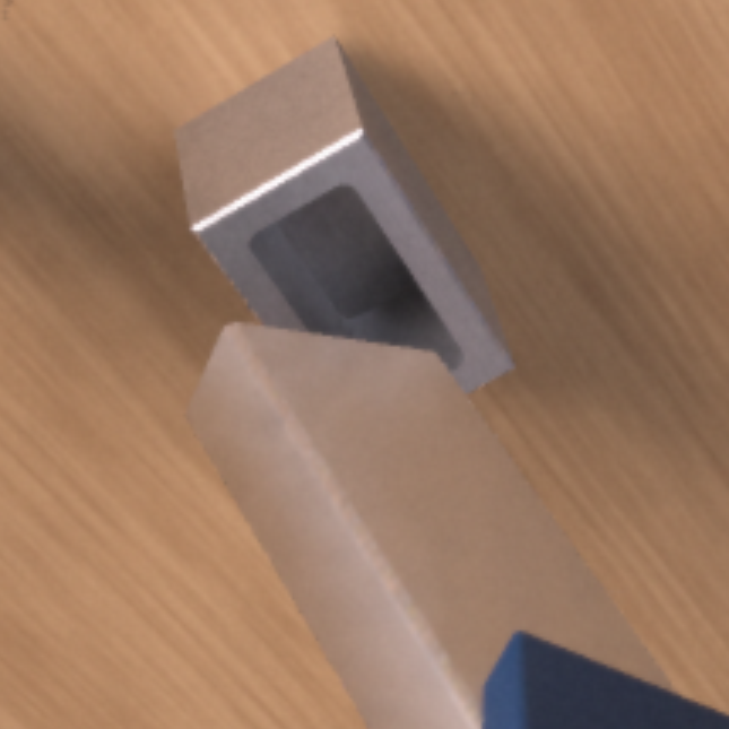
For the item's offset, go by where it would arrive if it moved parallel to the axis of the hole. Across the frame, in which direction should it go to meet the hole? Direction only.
right
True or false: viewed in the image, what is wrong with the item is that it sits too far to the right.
False
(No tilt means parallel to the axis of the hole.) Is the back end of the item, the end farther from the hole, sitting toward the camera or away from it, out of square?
Away from it
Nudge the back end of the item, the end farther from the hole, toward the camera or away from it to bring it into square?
Toward the camera
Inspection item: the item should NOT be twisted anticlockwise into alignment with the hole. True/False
True
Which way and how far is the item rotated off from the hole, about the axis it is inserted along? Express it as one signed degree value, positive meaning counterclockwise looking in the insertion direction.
+36.3°
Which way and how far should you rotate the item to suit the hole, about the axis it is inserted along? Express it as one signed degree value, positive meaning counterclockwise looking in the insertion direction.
-36.3°
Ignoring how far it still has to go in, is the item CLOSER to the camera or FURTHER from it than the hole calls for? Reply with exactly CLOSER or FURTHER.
CLOSER
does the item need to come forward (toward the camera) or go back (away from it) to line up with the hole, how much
back, 1 mm
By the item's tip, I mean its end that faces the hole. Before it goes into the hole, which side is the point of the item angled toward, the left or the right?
It's angled toward the left.
